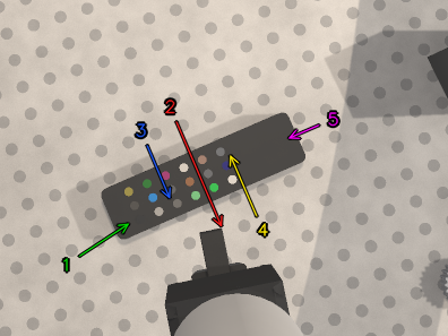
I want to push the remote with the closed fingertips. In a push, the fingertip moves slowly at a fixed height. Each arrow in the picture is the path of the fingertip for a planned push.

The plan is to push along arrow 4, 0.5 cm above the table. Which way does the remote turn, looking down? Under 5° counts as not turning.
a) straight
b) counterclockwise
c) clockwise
b
